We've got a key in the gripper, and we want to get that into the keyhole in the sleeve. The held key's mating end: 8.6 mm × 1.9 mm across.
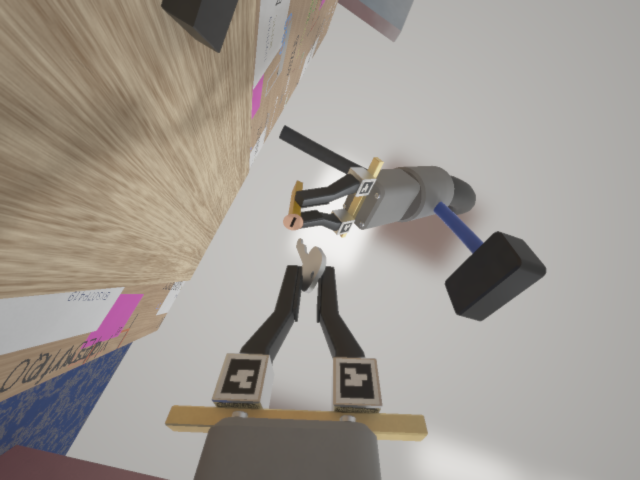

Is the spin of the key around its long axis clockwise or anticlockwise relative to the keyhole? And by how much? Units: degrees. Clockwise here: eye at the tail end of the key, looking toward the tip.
Clockwise, 5.9 deg
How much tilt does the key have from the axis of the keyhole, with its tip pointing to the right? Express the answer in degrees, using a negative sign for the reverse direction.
-11.0
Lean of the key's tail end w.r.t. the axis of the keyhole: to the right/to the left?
Right
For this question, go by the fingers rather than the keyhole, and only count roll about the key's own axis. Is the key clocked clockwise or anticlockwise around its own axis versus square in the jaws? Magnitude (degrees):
Clockwise, 27.9 deg
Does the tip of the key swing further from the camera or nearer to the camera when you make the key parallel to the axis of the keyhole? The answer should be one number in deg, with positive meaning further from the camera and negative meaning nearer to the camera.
-16.1
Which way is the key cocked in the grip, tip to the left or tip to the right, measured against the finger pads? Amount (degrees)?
Left, 16.3 deg
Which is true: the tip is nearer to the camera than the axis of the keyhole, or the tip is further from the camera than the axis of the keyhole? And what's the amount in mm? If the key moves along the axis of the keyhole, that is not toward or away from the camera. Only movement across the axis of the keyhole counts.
Further, 10.4 mm
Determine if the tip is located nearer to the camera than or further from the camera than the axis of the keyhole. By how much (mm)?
Further, 10.4 mm
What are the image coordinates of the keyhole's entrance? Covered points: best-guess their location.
(293, 222)
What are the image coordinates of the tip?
(298, 240)
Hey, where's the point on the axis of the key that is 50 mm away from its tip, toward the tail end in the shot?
(314, 274)
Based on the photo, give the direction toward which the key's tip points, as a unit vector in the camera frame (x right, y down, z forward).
[-0.26, -0.35, 0.90]
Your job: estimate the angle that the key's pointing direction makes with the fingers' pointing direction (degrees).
24.4 deg
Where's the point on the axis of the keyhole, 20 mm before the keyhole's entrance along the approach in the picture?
(290, 238)
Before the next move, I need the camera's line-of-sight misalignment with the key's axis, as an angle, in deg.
24.2 deg
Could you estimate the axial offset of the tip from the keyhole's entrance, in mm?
7.5 mm
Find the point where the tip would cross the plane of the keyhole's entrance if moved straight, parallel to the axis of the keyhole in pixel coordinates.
(299, 234)
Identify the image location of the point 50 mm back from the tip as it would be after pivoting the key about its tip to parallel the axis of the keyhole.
(294, 293)
